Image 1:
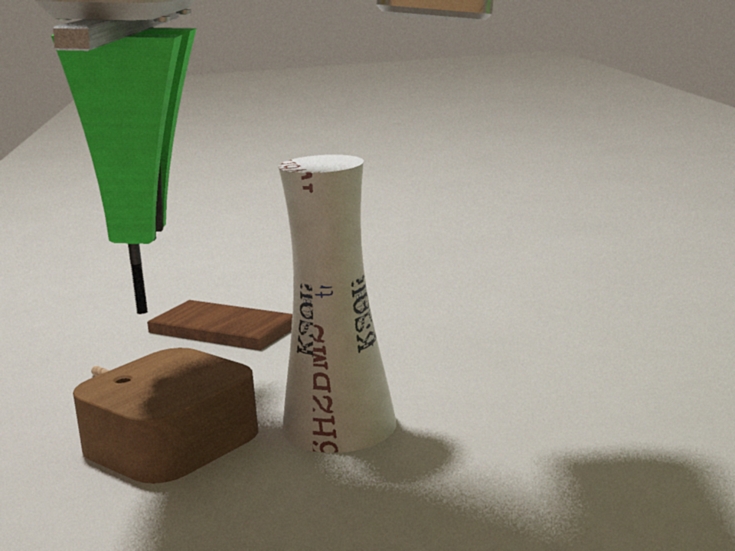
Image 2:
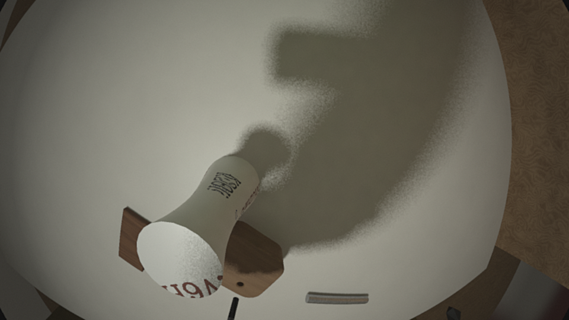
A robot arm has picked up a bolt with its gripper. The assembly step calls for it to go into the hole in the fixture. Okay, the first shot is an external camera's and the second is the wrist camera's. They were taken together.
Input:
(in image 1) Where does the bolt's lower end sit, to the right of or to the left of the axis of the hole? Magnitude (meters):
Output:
Right, 0.0094 m
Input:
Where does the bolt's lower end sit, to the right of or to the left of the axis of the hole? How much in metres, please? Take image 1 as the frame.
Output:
Right, 0.0094 m
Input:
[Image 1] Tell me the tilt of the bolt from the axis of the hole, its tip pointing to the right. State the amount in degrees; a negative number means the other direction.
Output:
0
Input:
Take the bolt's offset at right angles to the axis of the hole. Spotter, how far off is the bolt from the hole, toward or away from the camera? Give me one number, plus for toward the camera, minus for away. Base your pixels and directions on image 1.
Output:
+3.7 mm
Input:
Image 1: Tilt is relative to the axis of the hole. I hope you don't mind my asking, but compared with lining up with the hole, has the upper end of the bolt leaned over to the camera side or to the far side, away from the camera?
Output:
Far side
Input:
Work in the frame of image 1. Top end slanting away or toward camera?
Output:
away
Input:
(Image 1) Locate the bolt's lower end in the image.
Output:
[142, 312]
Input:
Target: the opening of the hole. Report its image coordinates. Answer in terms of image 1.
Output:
[122, 379]
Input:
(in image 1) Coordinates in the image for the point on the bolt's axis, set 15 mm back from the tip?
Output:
[136, 269]
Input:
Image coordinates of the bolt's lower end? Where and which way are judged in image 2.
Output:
[236, 298]
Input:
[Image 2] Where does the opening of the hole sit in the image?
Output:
[240, 284]
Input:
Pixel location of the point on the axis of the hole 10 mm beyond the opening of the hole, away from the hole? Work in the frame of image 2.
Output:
[238, 293]
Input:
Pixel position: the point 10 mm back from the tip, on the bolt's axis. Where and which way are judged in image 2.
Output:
[233, 310]
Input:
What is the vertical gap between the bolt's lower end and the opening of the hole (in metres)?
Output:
0.0242 m
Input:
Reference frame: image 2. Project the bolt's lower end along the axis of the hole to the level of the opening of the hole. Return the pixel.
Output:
[240, 275]
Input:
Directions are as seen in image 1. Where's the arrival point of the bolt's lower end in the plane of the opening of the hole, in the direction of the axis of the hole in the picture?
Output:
[151, 379]
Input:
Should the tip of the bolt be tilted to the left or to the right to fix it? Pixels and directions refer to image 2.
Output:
The tip should be tilted to the left.
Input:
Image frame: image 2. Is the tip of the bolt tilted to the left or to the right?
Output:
The tip is tilted to the right.
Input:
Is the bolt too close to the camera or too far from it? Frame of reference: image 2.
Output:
Too close
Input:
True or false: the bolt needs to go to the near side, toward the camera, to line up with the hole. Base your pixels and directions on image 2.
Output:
False
